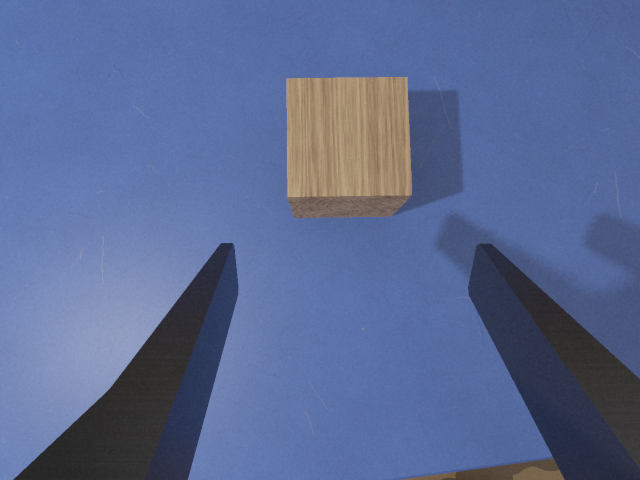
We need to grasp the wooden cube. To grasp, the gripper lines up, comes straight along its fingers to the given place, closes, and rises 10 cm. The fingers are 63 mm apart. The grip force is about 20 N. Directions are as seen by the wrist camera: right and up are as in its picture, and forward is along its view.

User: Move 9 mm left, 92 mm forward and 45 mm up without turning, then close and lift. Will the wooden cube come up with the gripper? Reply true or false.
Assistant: false

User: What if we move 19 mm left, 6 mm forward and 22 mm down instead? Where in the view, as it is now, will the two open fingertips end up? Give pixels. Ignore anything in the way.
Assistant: (173, 342) and (397, 342)

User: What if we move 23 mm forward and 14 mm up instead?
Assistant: (250, 219) and (446, 219)
